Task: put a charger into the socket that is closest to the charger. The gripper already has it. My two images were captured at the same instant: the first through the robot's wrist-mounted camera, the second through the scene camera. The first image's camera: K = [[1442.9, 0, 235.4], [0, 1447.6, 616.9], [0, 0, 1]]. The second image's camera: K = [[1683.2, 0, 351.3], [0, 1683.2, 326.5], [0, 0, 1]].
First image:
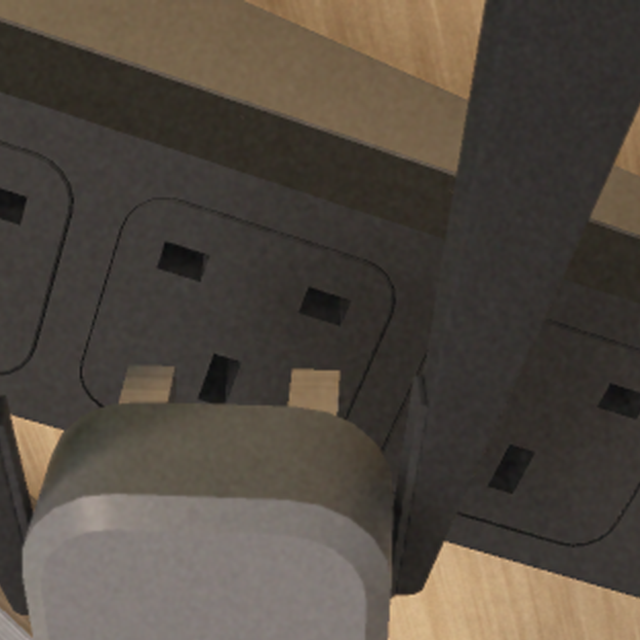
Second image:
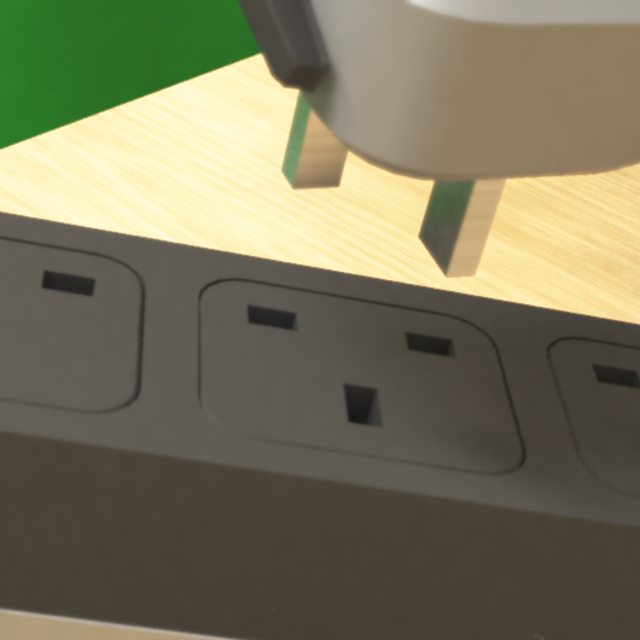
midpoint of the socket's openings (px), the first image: [234, 339]
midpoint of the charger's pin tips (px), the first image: [236, 436]
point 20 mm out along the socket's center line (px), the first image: [230, 407]
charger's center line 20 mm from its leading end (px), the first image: [222, 527]
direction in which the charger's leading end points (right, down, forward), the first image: [0.09, -0.68, 0.73]
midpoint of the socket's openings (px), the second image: [358, 371]
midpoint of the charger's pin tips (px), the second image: [419, 222]
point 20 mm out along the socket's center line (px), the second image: [397, 241]
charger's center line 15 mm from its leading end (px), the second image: [450, 118]
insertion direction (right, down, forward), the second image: [-0.25, 0.82, 0.51]
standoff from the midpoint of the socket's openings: 24 mm
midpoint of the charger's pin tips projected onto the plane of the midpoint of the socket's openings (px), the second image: [370, 381]
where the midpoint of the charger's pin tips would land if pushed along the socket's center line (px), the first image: [240, 352]
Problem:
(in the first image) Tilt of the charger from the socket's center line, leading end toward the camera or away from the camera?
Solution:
toward
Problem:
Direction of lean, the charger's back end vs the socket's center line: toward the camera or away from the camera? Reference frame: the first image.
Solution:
away
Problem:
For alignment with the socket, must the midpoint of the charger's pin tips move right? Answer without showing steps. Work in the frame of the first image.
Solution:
no
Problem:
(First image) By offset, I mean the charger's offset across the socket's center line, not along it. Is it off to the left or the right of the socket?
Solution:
right
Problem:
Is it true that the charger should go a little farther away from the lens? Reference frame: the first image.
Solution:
No
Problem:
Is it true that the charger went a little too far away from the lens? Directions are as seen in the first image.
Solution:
Yes
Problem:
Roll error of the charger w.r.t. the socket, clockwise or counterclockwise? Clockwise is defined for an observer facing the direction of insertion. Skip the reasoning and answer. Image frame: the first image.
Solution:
counterclockwise
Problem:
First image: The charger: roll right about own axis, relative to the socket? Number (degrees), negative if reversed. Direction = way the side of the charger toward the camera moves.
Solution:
-20
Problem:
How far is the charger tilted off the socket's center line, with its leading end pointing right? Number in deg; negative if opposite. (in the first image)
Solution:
3
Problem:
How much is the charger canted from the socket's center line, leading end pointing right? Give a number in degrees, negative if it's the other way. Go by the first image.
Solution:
3
